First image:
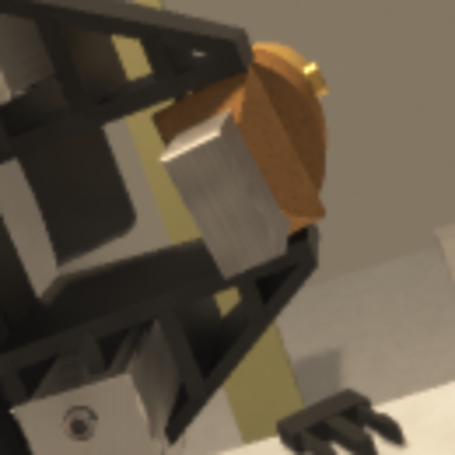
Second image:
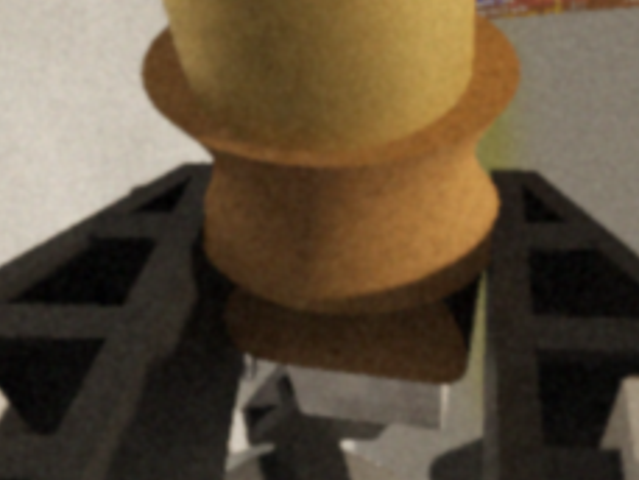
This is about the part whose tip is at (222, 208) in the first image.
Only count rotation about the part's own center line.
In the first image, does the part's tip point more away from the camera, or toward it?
Toward

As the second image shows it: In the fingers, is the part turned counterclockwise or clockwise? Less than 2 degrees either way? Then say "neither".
Clockwise

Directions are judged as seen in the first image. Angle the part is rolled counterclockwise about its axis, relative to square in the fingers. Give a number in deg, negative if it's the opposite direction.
+7

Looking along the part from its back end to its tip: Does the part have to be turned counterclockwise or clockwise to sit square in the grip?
Counterclockwise
